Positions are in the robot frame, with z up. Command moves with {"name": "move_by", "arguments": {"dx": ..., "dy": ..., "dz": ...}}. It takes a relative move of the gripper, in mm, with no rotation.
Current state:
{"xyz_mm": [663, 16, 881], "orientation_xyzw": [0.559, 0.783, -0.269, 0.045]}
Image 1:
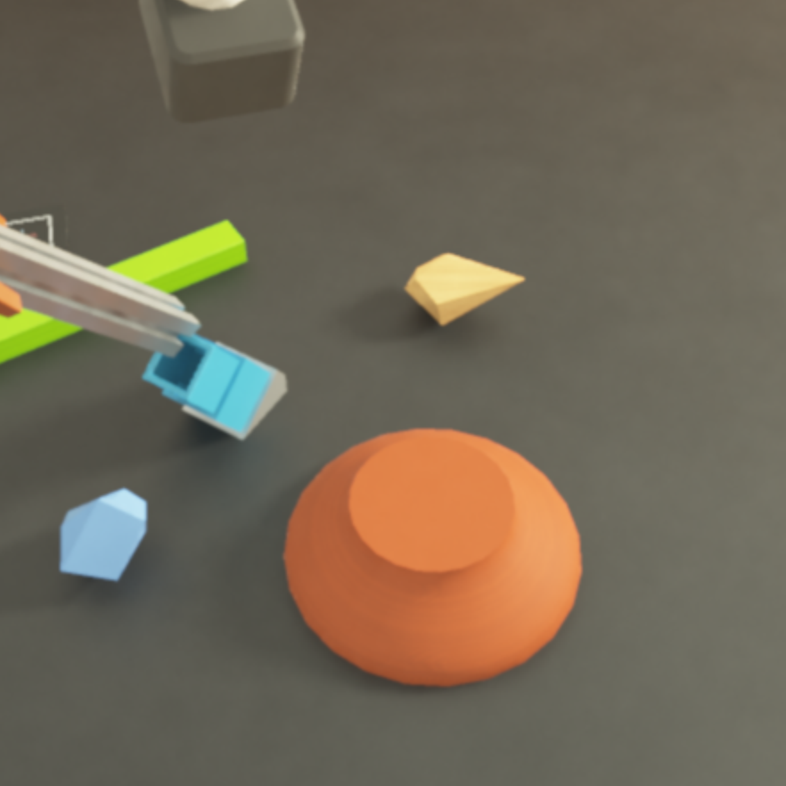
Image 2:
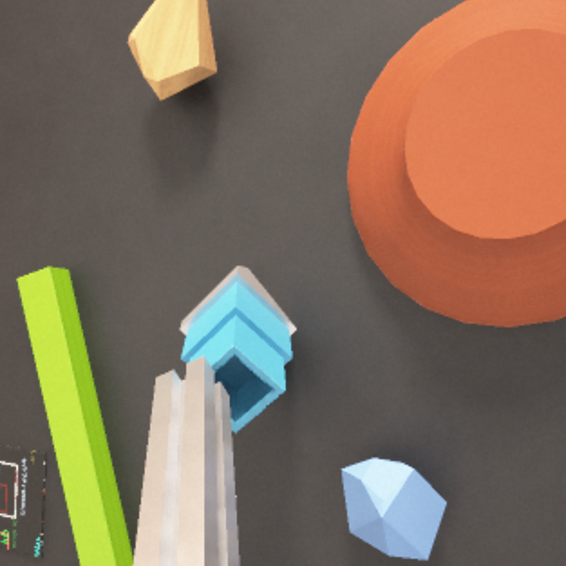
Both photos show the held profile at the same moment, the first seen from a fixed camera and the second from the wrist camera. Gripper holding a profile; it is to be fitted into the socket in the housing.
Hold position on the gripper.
{"name": "move_by", "arguments": {"dx": 0, "dy": 0, "dz": 0}}
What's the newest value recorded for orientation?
[0.559, 0.783, -0.269, 0.045]
